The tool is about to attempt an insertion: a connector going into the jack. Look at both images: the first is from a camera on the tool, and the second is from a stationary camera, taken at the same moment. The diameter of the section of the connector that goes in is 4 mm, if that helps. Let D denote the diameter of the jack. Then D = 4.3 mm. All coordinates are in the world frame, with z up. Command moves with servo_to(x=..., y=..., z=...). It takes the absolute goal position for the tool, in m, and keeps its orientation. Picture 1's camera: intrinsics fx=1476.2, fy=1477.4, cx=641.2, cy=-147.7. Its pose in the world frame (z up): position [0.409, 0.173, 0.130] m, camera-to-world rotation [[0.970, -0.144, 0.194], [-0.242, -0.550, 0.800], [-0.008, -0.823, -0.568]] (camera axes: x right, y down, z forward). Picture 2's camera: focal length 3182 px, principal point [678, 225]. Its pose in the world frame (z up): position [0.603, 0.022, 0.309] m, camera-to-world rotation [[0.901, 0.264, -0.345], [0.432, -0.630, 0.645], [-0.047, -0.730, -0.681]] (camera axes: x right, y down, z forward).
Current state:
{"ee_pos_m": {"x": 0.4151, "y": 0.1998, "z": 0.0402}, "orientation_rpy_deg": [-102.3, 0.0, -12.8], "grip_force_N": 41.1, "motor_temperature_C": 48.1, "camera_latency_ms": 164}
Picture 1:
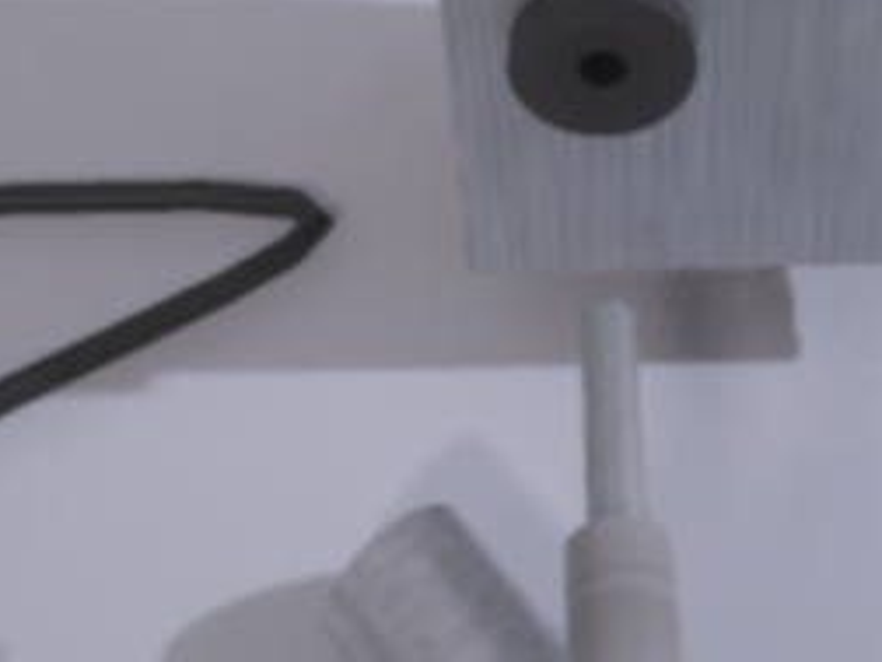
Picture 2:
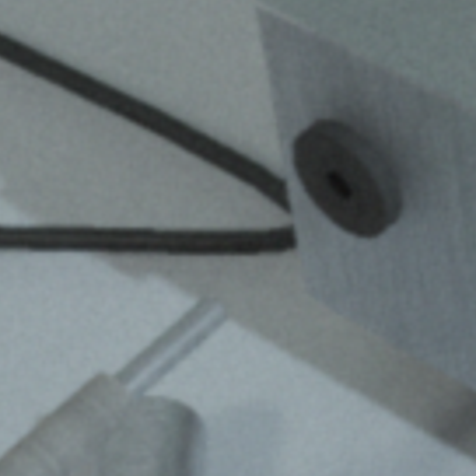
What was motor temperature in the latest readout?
48.1 C
